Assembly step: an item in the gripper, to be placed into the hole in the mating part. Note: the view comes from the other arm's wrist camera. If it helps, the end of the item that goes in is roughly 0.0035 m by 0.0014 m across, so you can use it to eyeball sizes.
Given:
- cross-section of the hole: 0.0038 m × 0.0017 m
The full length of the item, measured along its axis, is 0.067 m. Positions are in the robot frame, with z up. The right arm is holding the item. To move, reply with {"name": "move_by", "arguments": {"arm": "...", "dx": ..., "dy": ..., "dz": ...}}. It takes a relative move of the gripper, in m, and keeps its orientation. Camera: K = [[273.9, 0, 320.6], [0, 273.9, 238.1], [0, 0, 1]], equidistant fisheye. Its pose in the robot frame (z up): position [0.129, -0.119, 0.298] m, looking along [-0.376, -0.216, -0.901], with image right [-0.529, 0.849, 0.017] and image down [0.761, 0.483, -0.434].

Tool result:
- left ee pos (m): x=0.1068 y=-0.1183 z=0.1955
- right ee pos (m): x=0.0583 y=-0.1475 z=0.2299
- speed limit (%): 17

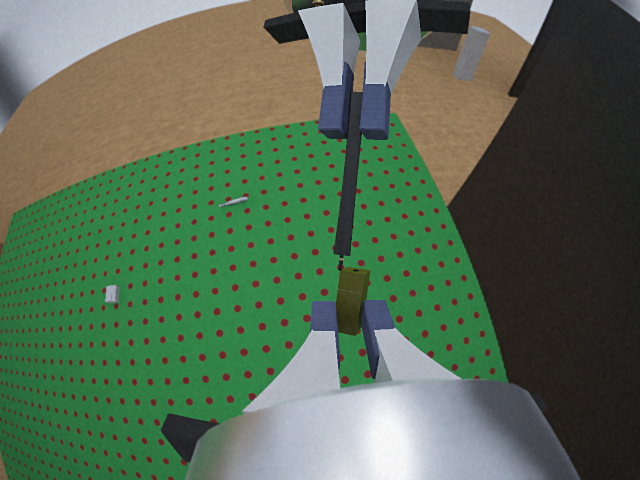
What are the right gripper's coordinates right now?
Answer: x=0.0583 y=-0.1475 z=0.2299
